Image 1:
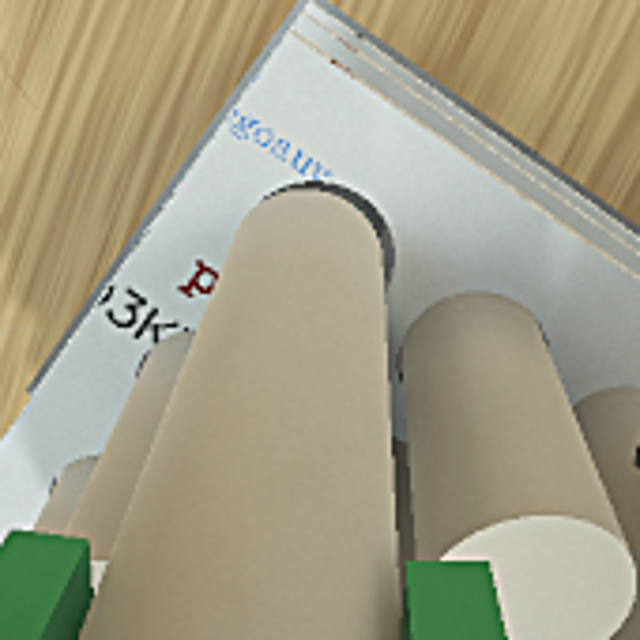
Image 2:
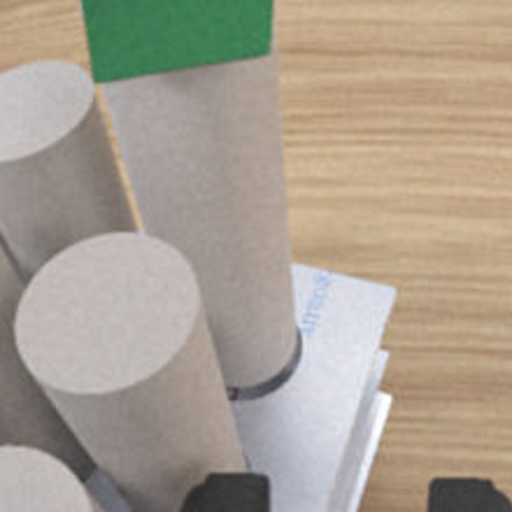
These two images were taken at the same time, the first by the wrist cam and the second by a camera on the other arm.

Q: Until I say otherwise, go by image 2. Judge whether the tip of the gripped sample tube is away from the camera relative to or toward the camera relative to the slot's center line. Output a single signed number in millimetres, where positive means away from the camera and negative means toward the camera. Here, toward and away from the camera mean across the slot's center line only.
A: +1.5
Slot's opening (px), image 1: [315, 257]
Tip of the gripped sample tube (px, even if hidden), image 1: [306, 260]
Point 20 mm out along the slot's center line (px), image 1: [309, 304]
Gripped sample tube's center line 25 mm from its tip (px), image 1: [296, 322]
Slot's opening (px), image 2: [243, 347]
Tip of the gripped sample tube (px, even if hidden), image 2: [240, 339]
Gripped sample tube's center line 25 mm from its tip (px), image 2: [226, 271]
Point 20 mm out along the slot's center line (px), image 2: [232, 295]
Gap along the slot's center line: 1.3 mm
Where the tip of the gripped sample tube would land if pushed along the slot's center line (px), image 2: [241, 342]
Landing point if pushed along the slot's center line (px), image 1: [306, 257]
